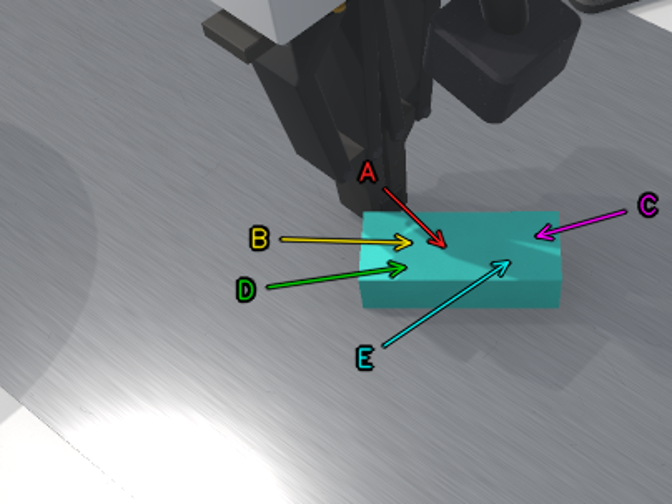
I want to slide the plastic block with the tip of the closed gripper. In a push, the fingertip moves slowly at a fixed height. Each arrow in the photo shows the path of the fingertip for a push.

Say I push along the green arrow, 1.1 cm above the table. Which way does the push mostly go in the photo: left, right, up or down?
right

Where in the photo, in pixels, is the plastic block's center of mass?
(460, 260)

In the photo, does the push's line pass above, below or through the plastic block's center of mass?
Through it

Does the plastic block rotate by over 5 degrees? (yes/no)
no
